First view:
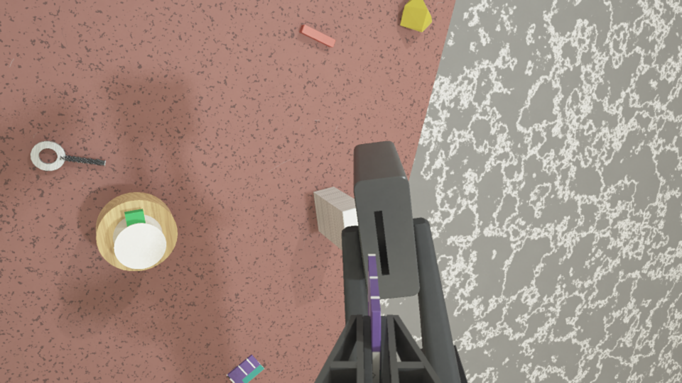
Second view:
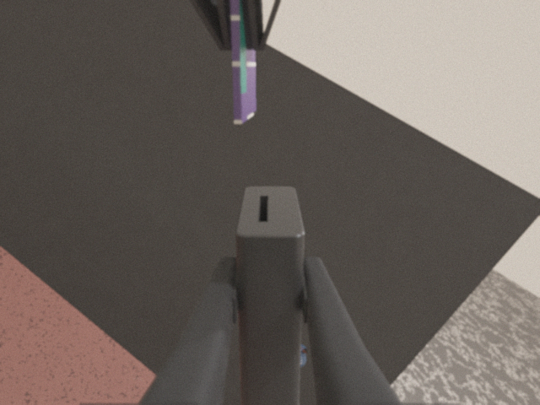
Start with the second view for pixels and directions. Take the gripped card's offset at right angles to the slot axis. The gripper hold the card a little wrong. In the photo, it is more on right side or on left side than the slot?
Left side

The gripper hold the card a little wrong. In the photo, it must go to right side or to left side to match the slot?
Right side

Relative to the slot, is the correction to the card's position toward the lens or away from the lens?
Away from the lens
